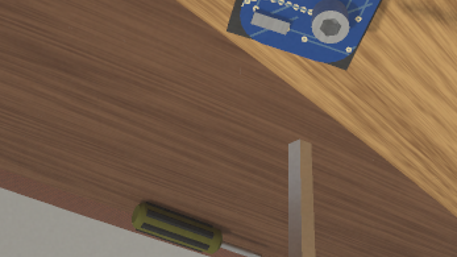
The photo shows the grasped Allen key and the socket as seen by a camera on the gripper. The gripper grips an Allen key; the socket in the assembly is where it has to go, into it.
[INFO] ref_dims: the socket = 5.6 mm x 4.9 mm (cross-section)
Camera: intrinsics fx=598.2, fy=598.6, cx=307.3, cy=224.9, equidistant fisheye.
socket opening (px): (330, 27)
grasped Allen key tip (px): (300, 147)
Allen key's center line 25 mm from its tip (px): (301, 244)
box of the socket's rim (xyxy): [320, 18, 341, 36]
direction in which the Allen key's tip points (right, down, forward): [-0.02, -0.77, 0.64]
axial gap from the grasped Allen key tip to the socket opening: 42.0 mm
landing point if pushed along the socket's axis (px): (302, 46)

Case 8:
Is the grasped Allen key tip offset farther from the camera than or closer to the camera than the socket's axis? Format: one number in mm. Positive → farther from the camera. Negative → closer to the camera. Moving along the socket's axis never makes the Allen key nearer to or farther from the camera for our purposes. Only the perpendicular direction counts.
5.6

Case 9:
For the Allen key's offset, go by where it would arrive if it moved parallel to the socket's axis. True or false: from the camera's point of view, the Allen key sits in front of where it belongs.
False

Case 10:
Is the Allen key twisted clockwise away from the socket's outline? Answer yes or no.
No

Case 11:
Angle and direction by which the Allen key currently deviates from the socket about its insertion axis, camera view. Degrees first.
21° counterclockwise

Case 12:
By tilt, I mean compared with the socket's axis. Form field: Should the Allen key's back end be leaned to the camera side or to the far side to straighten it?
The back end should be leaned 4° to the camera side.

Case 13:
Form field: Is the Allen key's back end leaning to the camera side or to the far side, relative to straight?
The back end leans 4° to the far side.

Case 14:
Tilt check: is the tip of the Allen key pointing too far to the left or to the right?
left

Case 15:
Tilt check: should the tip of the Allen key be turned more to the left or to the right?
right
